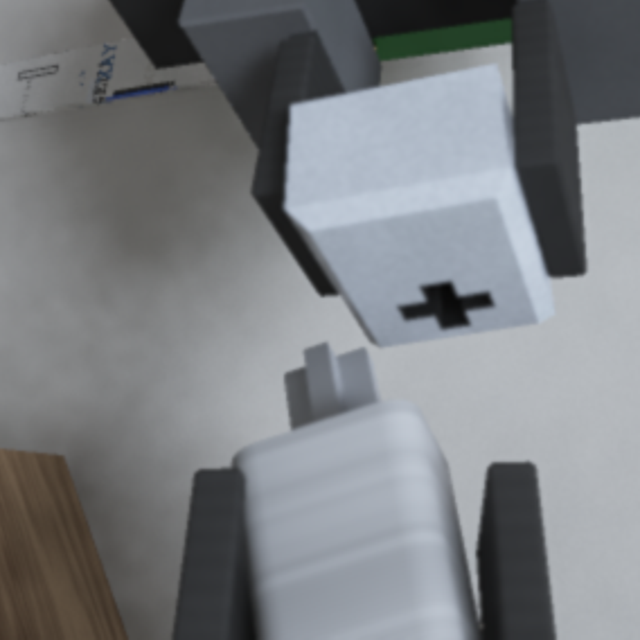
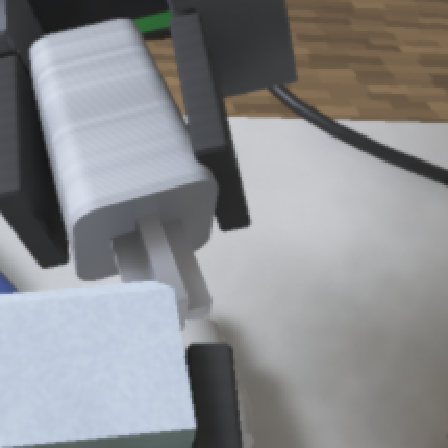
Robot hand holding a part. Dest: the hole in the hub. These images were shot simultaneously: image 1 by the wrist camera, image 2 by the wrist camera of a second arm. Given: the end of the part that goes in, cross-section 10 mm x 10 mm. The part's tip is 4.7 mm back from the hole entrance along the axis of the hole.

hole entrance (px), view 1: (446, 306)
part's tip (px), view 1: (328, 365)
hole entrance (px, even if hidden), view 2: (64, 363)
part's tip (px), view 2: (176, 319)
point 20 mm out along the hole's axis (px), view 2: (55, 219)
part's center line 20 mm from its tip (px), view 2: (128, 185)
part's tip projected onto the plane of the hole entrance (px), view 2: (181, 355)
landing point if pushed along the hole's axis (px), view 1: (328, 328)
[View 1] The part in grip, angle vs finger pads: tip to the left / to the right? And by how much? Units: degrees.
11° left
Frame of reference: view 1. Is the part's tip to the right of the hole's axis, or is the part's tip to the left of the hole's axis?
left
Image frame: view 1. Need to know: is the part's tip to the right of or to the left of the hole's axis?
left
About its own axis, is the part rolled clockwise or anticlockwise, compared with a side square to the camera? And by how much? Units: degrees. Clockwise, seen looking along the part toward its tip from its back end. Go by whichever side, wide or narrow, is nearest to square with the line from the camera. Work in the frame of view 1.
12° anticlockwise
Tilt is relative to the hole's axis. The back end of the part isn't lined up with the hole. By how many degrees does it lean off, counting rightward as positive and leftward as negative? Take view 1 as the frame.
+10°
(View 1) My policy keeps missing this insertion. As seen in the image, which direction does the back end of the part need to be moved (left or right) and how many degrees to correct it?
Left, 10 degrees
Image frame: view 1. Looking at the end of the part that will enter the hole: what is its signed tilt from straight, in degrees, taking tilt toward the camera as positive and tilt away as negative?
-5°
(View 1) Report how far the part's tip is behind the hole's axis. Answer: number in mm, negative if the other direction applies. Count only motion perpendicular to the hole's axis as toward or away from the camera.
5
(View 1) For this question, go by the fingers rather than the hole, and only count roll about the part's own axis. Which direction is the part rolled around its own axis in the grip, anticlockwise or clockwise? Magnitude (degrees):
14° anticlockwise
